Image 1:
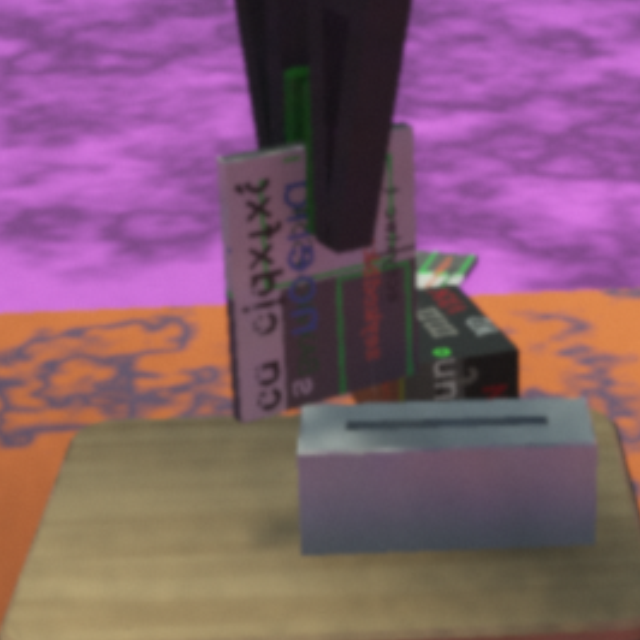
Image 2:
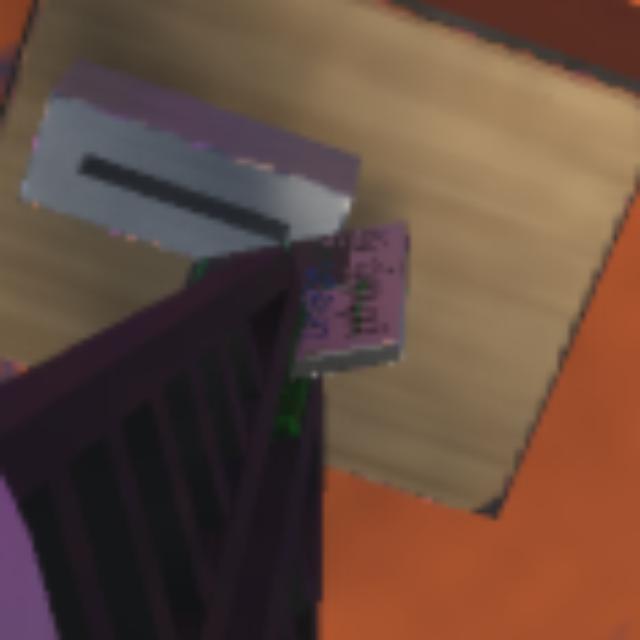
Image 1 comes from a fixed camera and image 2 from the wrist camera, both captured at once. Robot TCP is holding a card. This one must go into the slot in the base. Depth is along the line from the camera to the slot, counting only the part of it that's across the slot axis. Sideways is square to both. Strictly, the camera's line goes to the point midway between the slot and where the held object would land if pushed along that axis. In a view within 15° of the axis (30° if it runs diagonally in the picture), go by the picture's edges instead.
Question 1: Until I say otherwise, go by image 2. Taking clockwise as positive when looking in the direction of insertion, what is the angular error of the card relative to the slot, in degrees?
-31°
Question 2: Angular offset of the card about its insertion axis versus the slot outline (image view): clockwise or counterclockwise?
counterclockwise
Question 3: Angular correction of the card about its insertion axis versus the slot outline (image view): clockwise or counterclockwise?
clockwise
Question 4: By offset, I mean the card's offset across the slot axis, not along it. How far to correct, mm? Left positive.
14.1 mm
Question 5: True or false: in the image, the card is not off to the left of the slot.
True
